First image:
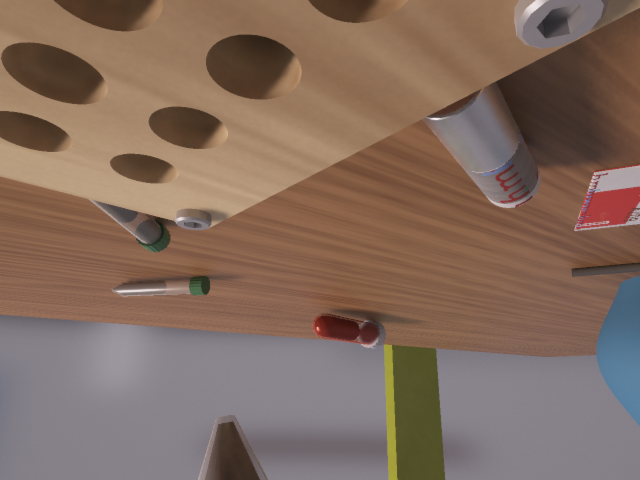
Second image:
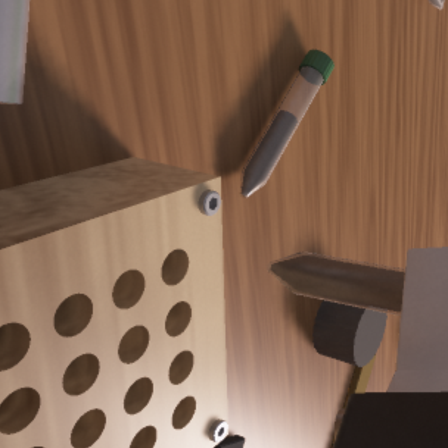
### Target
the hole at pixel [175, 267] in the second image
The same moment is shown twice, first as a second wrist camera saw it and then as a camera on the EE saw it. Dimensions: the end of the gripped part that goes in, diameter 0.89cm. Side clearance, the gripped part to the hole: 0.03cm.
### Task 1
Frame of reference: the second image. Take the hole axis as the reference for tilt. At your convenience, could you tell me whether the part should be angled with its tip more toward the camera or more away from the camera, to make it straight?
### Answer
Toward
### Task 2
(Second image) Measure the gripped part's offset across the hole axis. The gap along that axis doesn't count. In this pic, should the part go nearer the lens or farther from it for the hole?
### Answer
Farther
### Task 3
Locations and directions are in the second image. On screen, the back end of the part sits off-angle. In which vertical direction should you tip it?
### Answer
Down
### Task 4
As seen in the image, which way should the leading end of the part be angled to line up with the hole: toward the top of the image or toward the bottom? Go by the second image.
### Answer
top
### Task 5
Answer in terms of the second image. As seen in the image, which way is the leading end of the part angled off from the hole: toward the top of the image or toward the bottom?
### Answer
bottom
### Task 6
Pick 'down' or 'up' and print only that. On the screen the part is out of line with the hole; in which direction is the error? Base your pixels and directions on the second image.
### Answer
up
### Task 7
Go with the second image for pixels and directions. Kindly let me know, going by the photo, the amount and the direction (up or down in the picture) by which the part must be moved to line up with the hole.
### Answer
Down, 6.0 mm
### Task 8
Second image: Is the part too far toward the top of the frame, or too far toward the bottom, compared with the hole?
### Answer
Too far toward the top
